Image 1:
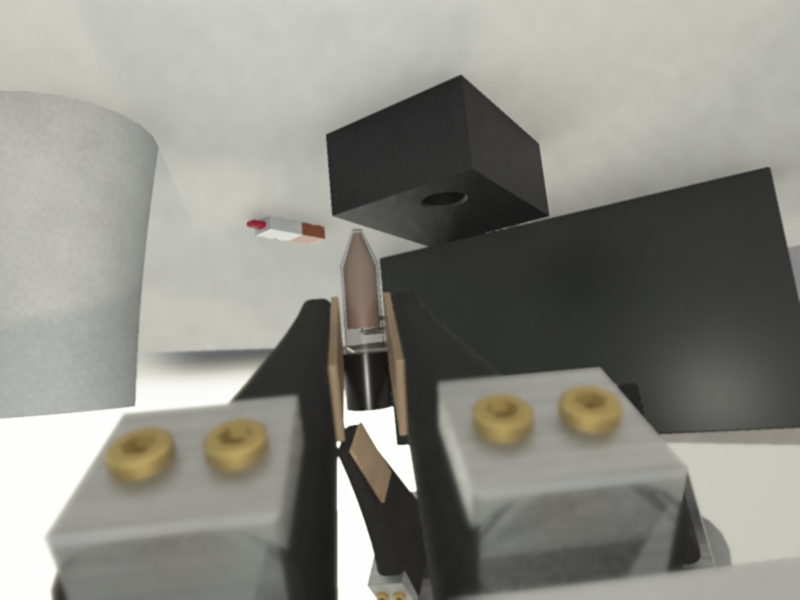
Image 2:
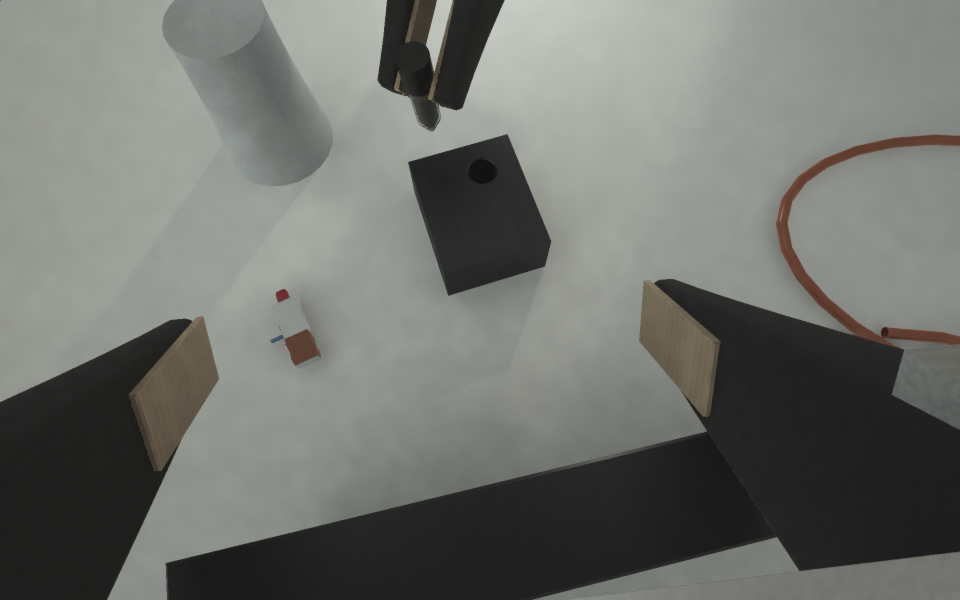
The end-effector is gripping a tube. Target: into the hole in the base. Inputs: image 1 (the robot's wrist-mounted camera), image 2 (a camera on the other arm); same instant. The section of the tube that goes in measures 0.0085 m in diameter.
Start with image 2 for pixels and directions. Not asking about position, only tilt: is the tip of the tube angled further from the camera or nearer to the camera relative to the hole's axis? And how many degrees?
further, 6°
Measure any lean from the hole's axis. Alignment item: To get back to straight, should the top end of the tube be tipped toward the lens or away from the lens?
The top end should be tipped 6° away from the lens.
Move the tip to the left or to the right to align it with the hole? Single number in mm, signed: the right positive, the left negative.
+17.0
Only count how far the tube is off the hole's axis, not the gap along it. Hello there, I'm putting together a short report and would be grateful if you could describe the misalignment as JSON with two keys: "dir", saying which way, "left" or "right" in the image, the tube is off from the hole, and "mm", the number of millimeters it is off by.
{"dir": "left", "mm": 17.0}
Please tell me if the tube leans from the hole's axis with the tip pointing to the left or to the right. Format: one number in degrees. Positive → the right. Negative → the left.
+4
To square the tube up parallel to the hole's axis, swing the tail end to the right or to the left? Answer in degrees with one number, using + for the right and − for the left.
+4
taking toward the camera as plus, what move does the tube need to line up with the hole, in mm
+14.0 mm
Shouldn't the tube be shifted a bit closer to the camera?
Yes
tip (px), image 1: (356, 229)
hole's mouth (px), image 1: (444, 200)
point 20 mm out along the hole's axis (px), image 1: (453, 282)
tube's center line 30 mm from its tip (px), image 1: (366, 365)
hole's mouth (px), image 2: (482, 170)
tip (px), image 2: (431, 128)
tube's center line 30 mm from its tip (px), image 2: (417, 76)
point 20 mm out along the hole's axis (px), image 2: (482, 136)
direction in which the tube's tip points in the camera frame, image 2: [0.08, 0.23, 0.97]
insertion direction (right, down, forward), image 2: [0.02, 0.34, 0.94]
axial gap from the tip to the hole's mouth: 7.4 mm
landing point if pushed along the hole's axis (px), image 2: (433, 141)
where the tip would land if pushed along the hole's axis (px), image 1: (354, 198)
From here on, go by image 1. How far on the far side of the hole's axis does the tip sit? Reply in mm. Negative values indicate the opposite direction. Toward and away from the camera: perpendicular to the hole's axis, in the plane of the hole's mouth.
-7.8
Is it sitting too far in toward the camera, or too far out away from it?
Too far in toward the camera
